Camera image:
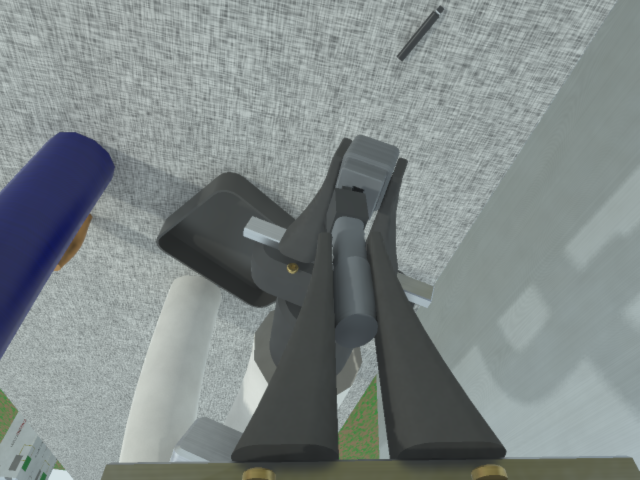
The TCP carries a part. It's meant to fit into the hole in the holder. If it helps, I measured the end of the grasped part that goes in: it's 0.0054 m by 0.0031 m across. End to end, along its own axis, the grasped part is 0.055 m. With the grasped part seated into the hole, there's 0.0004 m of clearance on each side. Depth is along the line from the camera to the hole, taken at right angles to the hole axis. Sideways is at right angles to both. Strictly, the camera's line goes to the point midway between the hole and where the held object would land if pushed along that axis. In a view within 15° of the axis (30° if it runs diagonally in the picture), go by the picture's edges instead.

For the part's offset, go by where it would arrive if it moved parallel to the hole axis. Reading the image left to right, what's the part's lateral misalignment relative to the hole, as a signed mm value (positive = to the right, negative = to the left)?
-3.7 mm

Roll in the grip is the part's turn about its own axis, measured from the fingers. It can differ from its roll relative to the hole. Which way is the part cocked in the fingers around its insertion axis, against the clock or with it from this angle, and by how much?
With the clock, 15°

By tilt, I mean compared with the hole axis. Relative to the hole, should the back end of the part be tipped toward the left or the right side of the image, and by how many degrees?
Toward the left side, 18 degrees

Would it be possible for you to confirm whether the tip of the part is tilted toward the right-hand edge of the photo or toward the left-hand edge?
It is tilted toward the left-hand edge.

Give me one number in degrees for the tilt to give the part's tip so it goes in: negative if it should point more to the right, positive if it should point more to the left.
-18°
